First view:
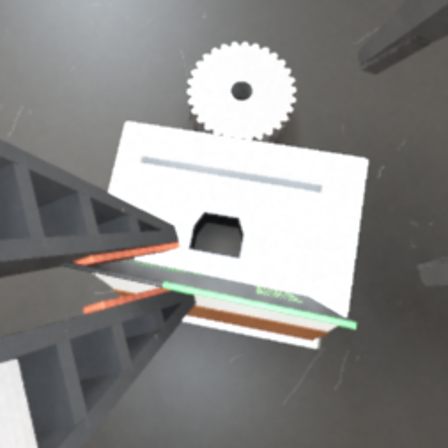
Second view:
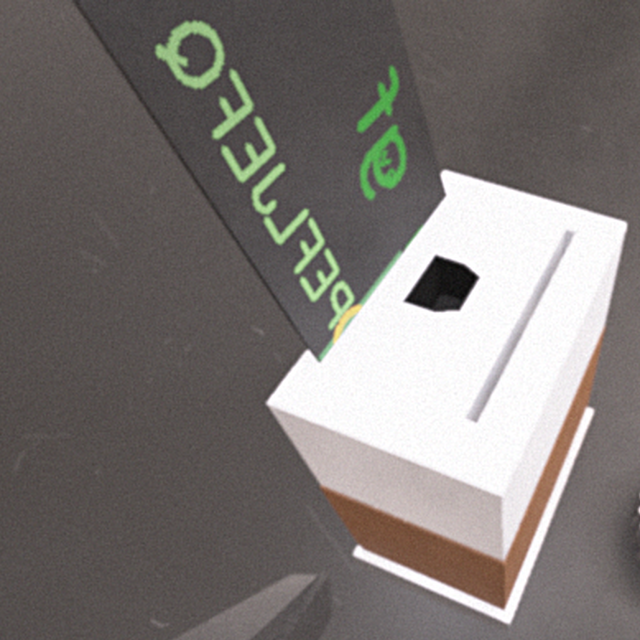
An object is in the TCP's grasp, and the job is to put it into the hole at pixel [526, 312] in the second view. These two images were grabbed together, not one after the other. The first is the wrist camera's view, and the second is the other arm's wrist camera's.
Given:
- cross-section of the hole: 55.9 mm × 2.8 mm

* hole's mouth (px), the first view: x=229, y=173
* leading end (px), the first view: x=213, y=277
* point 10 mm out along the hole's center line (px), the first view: x=229, y=162
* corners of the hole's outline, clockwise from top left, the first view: x=140, y=154, x=324, y=184, x=323, y=193, x=138, y=162
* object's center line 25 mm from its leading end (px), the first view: x=206, y=278
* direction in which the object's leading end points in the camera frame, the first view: [0.14, 0.11, 0.98]
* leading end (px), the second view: x=389, y=271
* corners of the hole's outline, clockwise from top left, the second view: x=565, y=226, x=576, y=229, x=477, y=422, x=463, y=416
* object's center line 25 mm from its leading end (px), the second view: x=345, y=169
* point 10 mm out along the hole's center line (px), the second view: x=528, y=279
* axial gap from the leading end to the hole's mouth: 0.3 mm
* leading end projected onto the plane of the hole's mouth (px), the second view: x=390, y=272
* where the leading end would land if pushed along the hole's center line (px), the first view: x=213, y=277
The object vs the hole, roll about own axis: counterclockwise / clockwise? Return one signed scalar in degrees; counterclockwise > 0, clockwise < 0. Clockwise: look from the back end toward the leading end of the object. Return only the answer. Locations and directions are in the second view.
-1
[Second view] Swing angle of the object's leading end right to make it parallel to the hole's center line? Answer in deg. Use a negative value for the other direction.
-9
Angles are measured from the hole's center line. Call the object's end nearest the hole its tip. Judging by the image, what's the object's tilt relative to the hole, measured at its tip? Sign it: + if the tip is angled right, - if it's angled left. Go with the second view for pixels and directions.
9°
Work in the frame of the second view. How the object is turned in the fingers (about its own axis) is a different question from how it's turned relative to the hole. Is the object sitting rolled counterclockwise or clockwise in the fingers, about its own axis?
clockwise
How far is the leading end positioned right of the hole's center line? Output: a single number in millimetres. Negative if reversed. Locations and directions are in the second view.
-28.1
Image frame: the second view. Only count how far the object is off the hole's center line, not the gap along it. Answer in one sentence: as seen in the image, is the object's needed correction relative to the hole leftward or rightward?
Its needed correction is rightward.
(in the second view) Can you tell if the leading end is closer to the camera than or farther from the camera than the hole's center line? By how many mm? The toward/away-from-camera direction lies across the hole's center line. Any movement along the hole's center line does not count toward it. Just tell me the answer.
14.9 mm farther
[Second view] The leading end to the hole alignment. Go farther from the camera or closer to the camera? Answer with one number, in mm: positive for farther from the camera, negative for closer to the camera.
-14.9
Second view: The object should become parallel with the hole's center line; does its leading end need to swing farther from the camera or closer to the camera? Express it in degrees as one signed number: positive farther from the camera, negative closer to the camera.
5
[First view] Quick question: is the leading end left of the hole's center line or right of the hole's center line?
left
